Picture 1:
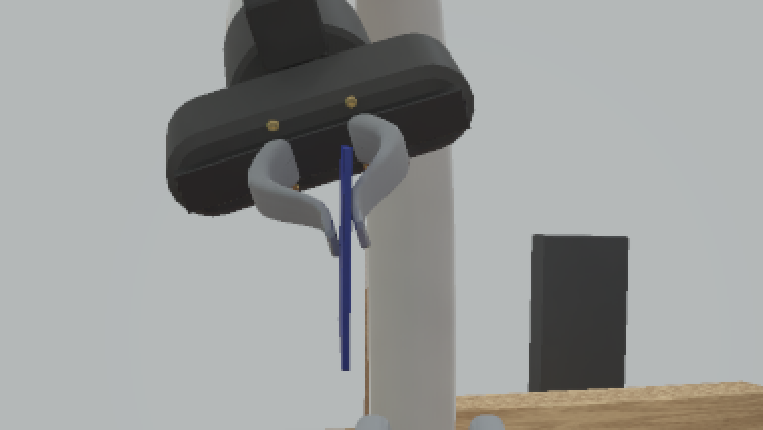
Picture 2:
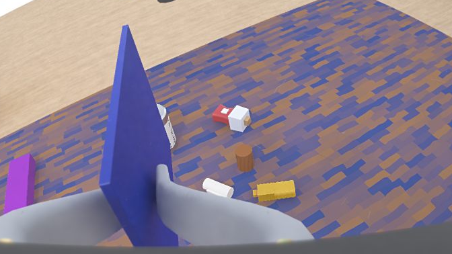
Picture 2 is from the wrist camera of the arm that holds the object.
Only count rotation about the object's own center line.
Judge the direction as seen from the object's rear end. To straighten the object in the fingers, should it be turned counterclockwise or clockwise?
clockwise
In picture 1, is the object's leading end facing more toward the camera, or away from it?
toward
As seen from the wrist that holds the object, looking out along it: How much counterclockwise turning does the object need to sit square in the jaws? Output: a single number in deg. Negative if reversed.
-18
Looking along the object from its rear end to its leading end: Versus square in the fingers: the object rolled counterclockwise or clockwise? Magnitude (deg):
18° counterclockwise
